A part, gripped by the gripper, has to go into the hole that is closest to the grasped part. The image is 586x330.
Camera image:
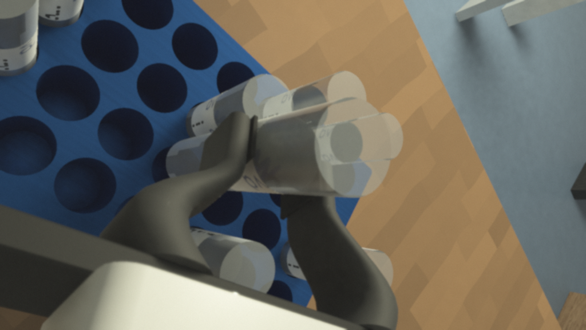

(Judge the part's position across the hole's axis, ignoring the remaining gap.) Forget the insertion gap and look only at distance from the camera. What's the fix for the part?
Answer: Move it toward the camera.
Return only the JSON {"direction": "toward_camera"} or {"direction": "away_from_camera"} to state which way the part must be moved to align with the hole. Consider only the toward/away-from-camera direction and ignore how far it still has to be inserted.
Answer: {"direction": "toward_camera"}
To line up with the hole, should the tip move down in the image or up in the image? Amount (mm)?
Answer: 2.1 mm down
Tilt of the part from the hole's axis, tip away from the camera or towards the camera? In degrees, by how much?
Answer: 1° away
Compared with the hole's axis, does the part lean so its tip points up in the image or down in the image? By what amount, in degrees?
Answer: 1° up
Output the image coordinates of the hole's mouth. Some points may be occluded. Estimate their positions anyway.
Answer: [177, 170]
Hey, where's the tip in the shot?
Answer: [189, 163]
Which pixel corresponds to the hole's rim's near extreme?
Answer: [152, 174]
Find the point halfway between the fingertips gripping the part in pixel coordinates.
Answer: [270, 150]
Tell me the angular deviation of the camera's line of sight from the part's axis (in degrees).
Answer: 18
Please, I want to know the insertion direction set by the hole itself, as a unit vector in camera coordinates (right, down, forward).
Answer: [-0.54, 0.05, 0.84]
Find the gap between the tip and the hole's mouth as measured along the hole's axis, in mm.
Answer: 15.0
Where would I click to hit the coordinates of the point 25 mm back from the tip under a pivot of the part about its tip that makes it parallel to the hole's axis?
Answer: [211, 160]
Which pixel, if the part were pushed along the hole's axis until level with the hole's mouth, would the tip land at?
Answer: [179, 165]
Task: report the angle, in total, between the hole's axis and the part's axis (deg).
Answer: 1
